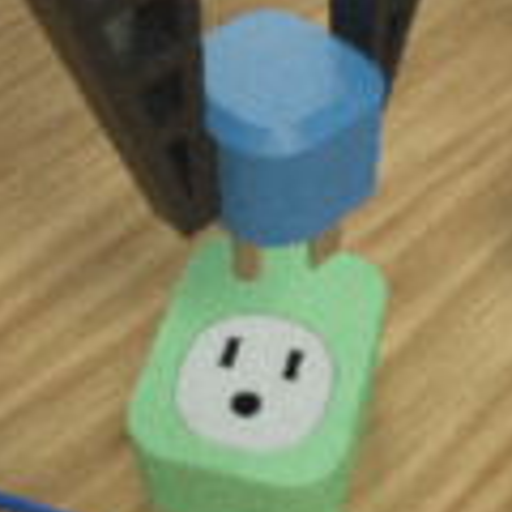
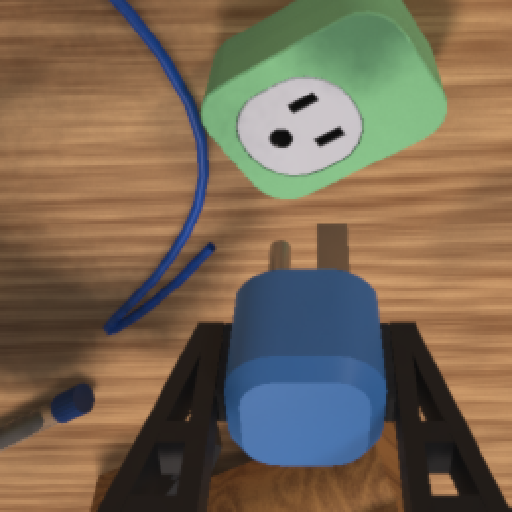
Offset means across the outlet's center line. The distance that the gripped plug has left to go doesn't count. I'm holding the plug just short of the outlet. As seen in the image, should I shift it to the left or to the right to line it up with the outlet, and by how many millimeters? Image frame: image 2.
To the left, 2.5 mm

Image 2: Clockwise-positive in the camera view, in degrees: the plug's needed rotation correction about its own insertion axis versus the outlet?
-32.4°

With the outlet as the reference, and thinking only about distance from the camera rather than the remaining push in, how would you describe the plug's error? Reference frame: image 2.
Further from the camera than the target
